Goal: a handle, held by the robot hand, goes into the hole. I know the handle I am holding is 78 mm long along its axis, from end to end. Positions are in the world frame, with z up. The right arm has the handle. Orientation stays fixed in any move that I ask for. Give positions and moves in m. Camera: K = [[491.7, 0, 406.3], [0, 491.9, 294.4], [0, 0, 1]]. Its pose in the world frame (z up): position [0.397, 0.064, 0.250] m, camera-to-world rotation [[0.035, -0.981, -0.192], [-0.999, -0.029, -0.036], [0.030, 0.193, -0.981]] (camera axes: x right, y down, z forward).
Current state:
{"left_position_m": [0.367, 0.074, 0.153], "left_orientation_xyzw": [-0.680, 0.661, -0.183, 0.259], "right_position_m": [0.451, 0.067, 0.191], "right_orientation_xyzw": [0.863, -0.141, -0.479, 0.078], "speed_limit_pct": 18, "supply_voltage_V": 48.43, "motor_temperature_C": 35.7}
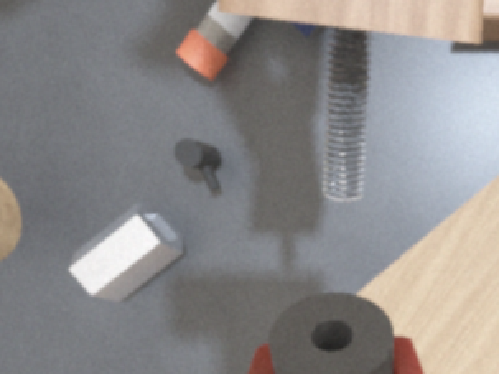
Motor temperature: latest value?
35.7 C

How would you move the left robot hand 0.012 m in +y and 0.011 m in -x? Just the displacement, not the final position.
[-0.011, 0.012, 0.000]
